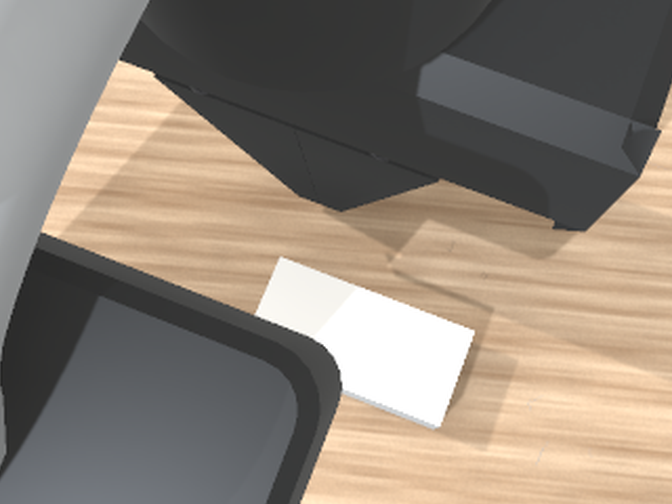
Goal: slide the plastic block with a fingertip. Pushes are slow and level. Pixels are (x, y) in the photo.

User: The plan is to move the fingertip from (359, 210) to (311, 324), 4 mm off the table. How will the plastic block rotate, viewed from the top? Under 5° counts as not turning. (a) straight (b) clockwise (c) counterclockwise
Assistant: c

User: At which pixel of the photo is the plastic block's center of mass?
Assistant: (357, 344)
